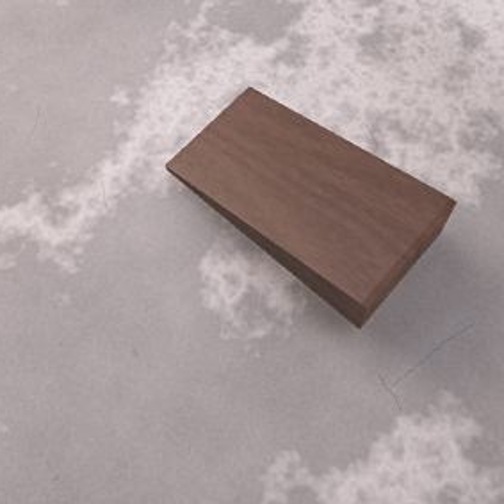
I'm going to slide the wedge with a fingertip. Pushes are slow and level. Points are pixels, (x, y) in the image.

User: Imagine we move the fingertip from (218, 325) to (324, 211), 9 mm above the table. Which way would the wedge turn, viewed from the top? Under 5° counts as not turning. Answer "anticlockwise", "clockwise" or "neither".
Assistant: neither
